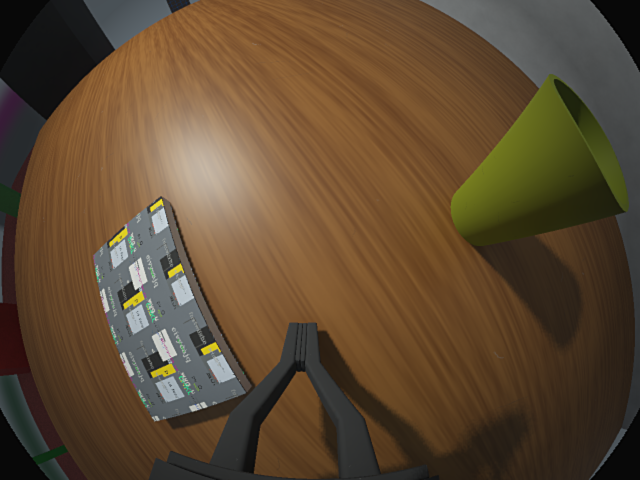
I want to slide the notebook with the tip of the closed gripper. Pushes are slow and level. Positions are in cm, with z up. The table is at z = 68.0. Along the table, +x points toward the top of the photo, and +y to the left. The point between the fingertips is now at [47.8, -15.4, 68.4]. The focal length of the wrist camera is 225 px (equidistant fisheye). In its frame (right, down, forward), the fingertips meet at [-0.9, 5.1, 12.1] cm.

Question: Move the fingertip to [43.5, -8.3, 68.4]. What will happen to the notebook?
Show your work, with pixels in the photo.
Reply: The push goes from [303, 329] to [198, 382].
In the photo, it goes mostly left.
The center of mass is at [149, 315].
The push's line passes below the center of mass.
Pushing left, below the center of mass, turns it clockwise.
Answer: It slides, and turns clockwise by about 25° (seen from above).

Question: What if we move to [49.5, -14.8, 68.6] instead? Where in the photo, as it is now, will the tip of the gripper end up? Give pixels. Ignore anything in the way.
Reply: [293, 300]

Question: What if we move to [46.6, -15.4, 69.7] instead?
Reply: [301, 354]
